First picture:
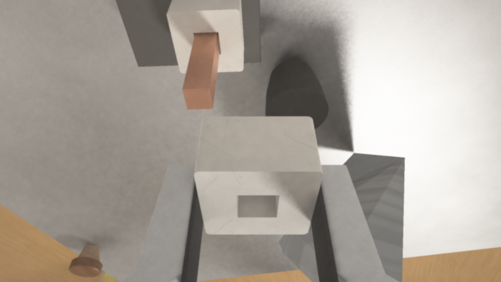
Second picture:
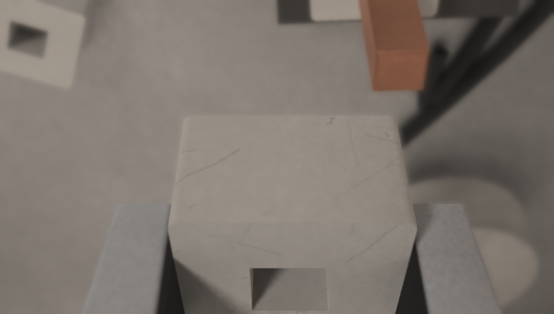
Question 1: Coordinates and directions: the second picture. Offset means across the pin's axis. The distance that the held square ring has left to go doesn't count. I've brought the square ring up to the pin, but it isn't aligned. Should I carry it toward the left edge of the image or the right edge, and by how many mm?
The right edge, 17.0 mm

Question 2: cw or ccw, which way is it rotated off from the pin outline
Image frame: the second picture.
cw

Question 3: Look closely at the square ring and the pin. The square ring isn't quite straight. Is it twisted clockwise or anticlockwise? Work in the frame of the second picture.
clockwise
